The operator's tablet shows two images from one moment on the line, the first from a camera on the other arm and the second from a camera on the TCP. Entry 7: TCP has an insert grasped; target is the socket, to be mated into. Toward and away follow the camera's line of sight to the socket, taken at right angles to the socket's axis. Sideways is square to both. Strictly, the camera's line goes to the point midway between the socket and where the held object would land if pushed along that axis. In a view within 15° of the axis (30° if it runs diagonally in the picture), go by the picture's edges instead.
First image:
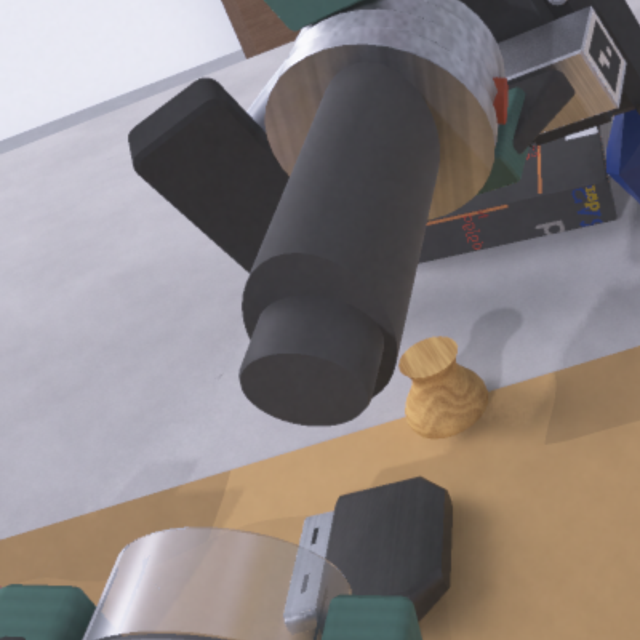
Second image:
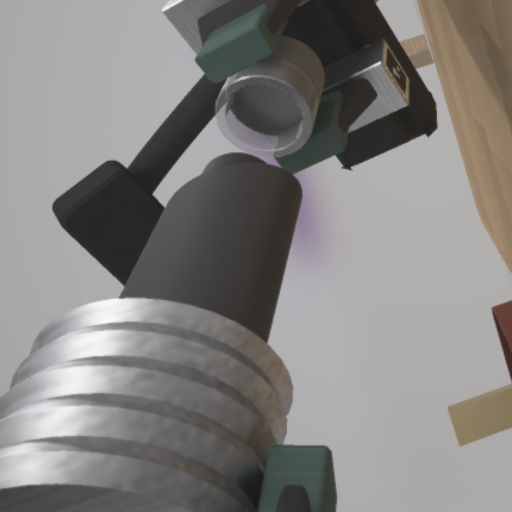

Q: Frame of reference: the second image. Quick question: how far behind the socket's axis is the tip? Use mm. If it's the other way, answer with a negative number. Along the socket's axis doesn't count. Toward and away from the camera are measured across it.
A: +2
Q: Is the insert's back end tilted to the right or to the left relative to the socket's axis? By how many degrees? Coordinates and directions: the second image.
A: 0°
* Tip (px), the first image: [304, 391]
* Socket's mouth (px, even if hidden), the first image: [238, 579]
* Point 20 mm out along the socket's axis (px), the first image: [288, 419]
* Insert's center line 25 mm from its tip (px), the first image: [347, 251]
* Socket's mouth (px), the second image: [264, 118]
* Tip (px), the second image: [242, 181]
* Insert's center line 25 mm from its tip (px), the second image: [211, 263]
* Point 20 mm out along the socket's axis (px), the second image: [246, 166]
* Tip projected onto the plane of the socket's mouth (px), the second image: [263, 125]
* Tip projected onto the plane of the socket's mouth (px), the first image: [248, 574]
